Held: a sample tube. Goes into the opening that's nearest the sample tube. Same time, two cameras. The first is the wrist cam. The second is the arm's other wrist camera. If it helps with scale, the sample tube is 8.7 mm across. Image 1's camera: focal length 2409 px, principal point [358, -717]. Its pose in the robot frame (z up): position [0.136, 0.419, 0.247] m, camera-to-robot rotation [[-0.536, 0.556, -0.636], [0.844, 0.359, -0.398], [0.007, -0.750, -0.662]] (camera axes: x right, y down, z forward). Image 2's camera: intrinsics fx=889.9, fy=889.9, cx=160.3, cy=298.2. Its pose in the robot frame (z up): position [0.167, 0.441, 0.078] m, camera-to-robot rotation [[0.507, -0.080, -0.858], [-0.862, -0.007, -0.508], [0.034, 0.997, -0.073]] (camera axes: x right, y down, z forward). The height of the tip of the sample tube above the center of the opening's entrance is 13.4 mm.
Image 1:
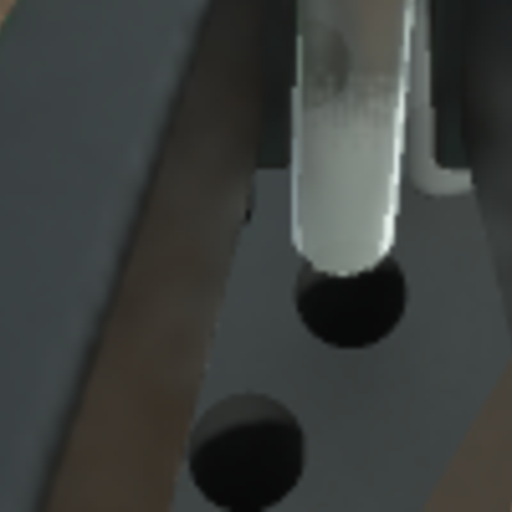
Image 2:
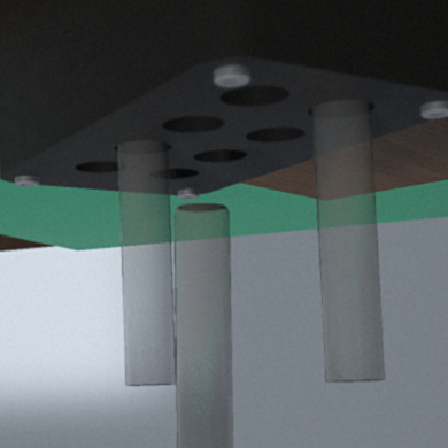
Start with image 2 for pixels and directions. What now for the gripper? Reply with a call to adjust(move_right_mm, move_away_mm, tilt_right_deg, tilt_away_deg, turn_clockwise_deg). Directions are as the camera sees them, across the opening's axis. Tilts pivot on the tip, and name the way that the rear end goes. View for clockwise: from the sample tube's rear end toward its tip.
adjust(-0.8, 1.1, 1, 0, 0)
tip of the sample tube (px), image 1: [342, 230]
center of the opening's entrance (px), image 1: [350, 293]
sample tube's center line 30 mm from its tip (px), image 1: [352, 35]
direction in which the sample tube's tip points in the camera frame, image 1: [-0.03, 0.75, 0.66]
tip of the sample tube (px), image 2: [201, 207]
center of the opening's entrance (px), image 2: [193, 124]
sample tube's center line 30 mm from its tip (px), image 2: [204, 402]
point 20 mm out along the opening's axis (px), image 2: [198, 250]
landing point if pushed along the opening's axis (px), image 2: [198, 122]
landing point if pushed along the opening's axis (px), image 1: [341, 305]
